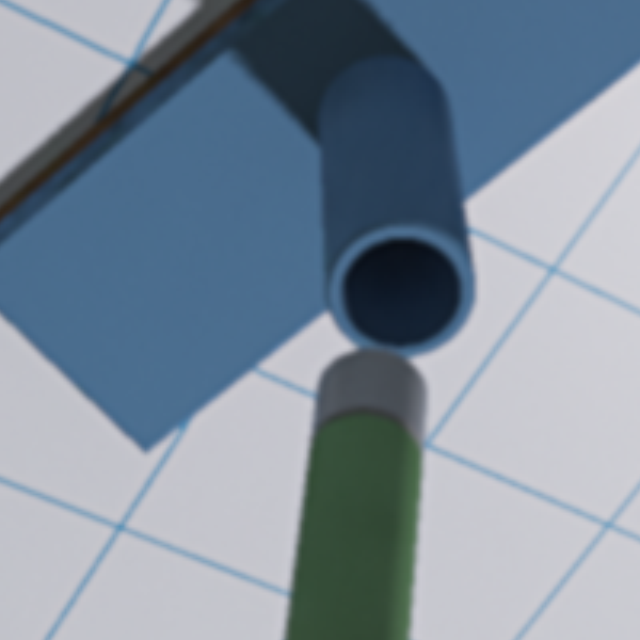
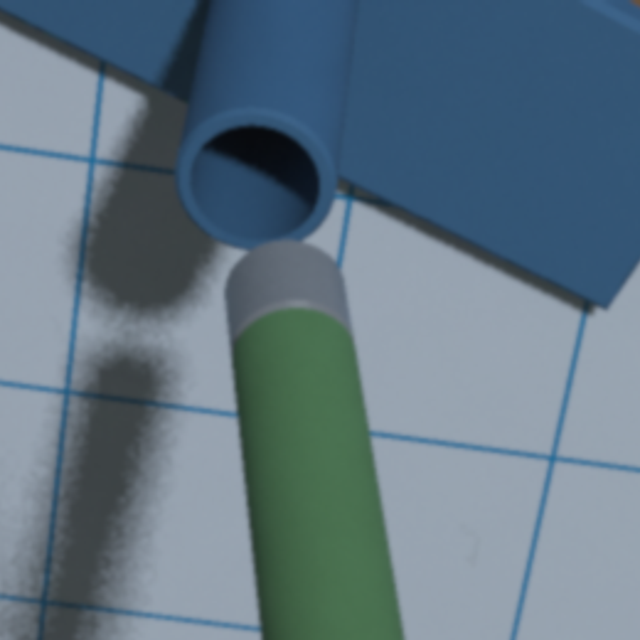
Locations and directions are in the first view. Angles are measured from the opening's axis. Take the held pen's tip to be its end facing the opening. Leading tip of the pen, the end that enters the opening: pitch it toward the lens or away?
Away
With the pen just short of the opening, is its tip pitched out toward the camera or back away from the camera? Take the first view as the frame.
Out toward the camera
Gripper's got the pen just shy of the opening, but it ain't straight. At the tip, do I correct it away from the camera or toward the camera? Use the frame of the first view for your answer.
Away
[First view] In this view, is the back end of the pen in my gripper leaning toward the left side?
Yes
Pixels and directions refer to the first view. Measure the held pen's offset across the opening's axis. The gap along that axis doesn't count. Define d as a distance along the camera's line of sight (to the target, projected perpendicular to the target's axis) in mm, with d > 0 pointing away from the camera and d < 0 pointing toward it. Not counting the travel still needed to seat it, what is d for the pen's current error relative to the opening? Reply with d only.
2.0
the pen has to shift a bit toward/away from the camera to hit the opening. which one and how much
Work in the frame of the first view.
toward, 2.0 mm
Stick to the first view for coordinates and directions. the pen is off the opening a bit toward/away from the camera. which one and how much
away, 2.0 mm
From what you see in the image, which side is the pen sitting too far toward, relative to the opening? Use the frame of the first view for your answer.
The left
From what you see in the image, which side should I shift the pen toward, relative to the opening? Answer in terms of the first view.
The right
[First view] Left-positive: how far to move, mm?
-2.9 mm
